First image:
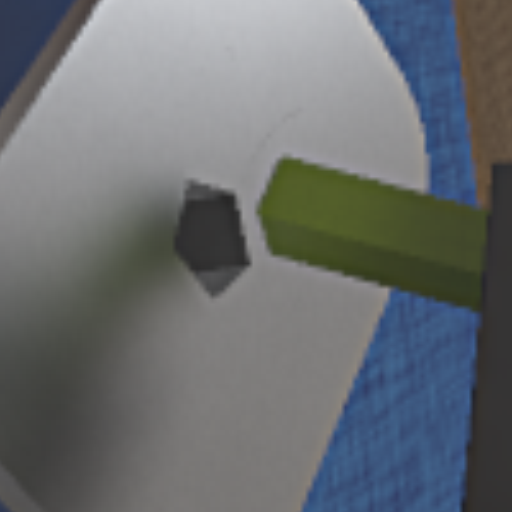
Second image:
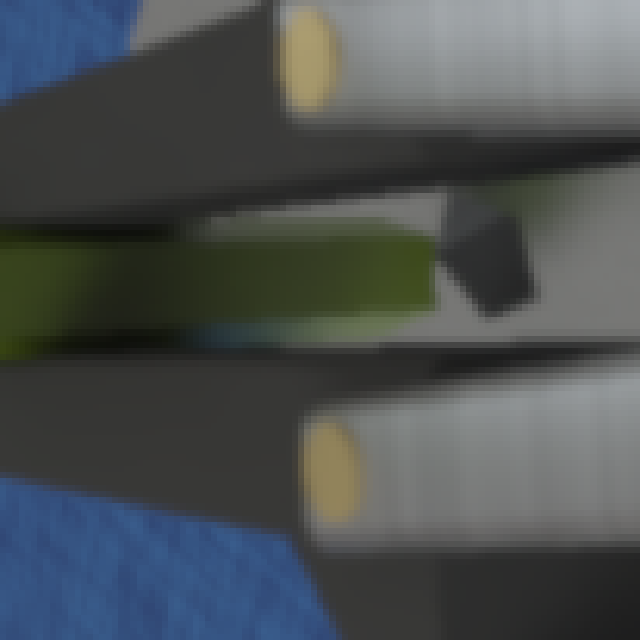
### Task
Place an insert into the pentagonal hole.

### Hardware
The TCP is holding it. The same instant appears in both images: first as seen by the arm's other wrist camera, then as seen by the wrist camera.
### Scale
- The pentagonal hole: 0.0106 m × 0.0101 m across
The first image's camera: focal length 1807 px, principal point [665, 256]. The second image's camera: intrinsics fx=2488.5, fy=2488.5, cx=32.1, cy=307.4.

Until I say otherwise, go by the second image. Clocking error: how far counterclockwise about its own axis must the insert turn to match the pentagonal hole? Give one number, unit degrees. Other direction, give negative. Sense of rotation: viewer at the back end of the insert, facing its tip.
-3

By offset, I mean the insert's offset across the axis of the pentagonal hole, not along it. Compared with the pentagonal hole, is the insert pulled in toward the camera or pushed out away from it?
Pushed out

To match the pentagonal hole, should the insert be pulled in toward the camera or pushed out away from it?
Pulled in

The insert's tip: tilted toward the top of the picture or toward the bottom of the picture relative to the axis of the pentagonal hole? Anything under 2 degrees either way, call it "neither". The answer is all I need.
Down

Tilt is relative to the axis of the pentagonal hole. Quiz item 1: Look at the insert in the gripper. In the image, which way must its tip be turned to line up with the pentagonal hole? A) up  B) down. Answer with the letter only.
A

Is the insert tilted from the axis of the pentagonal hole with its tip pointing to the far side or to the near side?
Far side

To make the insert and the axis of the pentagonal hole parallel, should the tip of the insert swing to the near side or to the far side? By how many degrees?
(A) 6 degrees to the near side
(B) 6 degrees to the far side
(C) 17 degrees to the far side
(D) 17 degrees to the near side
D

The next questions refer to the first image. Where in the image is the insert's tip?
[278, 200]

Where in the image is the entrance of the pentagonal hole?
[212, 237]

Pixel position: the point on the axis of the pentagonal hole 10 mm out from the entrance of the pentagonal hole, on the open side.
[309, 222]

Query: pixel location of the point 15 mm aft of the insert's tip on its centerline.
[435, 243]

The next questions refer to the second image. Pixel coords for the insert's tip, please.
[399, 274]

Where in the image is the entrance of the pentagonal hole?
[484, 257]

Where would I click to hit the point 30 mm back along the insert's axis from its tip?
[115, 288]

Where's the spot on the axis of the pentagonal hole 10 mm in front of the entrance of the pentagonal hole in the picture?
[392, 312]

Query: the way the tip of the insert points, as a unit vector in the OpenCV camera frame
[0.73, -0.04, 0.68]

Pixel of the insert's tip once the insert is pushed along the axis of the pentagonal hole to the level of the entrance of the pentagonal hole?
[443, 249]

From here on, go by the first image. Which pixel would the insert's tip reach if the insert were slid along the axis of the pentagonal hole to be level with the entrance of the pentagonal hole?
[233, 207]
